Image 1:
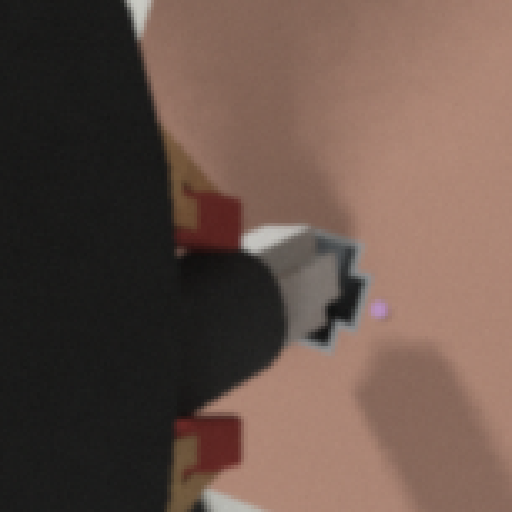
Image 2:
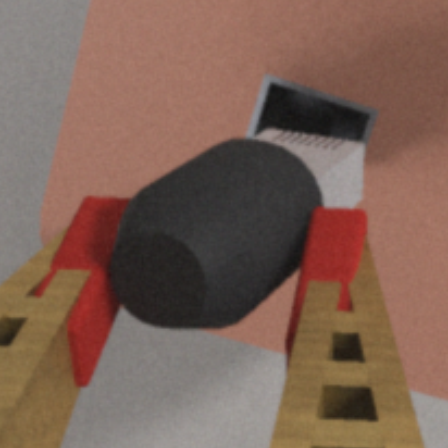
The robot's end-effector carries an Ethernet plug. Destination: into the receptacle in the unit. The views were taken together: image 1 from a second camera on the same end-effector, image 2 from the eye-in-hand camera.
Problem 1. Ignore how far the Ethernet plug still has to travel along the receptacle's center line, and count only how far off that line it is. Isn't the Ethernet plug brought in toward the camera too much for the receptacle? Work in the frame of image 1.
Yes
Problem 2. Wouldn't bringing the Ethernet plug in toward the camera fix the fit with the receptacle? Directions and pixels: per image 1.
No
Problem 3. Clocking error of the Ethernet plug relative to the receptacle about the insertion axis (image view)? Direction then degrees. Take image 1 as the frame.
CCW 17 deg
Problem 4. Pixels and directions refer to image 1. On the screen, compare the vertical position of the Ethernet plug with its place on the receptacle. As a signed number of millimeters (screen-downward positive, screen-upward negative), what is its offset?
-1.3 mm
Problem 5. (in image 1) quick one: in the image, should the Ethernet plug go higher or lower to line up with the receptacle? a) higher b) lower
b
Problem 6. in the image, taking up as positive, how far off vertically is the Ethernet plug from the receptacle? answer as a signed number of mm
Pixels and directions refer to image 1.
+1.3 mm
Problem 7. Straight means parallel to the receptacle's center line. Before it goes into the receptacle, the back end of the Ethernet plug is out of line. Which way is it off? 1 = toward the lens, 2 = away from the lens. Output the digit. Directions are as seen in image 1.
2
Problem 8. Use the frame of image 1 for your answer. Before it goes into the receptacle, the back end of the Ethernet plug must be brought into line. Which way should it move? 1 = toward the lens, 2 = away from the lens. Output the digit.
1
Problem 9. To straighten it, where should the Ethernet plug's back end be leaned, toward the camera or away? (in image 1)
It should be leaned toward the camera.
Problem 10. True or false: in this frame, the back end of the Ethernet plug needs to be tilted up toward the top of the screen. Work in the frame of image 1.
True
